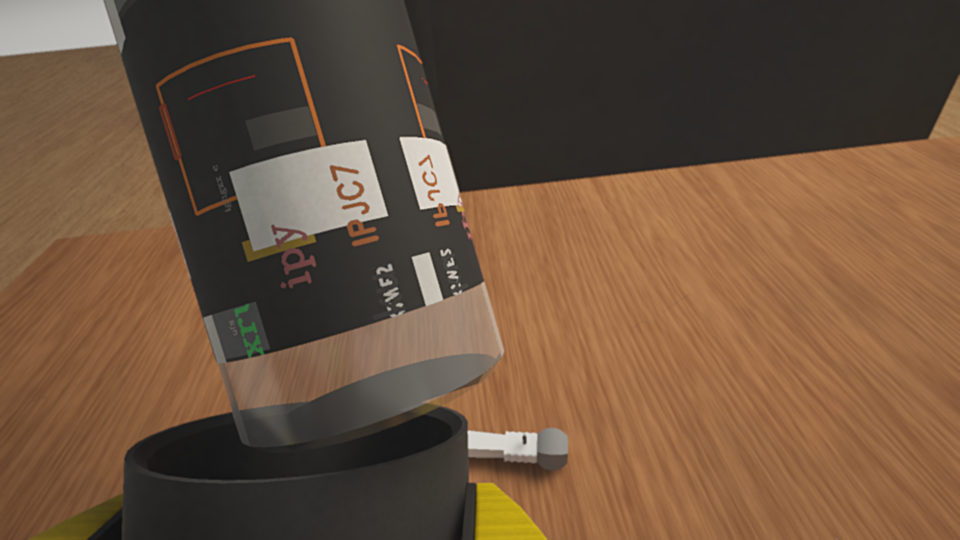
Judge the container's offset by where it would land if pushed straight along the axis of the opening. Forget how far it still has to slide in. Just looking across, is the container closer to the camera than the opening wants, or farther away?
closer

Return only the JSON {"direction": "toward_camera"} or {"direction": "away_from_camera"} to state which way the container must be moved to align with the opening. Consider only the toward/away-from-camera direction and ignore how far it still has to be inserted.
{"direction": "away_from_camera"}

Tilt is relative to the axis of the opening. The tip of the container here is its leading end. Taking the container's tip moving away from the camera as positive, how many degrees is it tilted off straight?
2°

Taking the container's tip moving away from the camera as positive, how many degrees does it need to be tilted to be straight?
-2°

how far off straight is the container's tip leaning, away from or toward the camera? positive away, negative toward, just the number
+2°

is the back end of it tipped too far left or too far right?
left

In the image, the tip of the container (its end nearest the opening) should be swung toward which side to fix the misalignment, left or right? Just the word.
left

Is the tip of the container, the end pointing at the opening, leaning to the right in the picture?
Yes

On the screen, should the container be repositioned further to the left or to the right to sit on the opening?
It should be repositioned further to the left.

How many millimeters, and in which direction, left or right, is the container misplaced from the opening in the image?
14 mm, right
